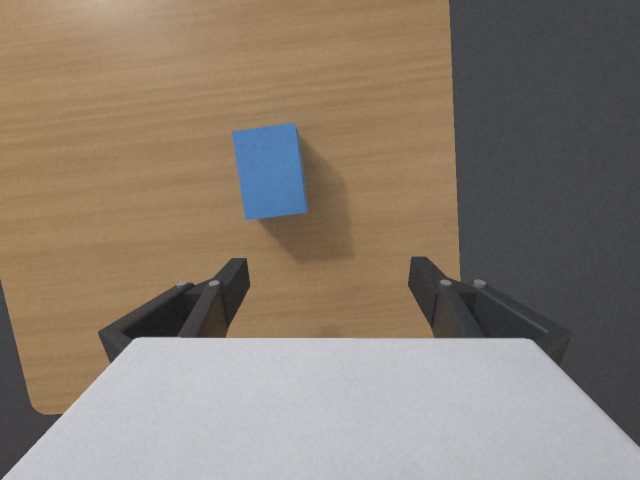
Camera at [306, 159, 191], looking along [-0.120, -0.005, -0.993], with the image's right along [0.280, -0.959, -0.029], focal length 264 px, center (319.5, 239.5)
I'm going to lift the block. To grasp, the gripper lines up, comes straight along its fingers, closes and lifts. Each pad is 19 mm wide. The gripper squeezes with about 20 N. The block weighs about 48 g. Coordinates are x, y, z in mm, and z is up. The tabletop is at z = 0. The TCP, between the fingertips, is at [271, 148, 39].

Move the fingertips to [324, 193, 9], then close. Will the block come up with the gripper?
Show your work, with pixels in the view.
Open fingertips: [217, 170] and [356, 167]
Their height above the table: 9 mm
Way in: clear.
The fingers overlap it by 19 mm from their tips.
Width at the pads: 38 mm
Once gripped, the pads press on it head-on.
Weight: about 48 g
Center of mass: [273, 175]
The pads can hold that.
Answer: Yes
